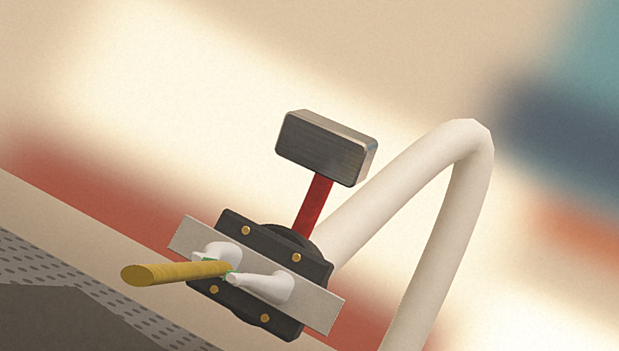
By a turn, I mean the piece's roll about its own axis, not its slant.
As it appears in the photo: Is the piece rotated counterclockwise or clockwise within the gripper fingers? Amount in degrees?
18° counterclockwise
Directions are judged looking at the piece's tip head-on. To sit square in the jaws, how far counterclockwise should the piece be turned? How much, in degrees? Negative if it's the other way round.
-18
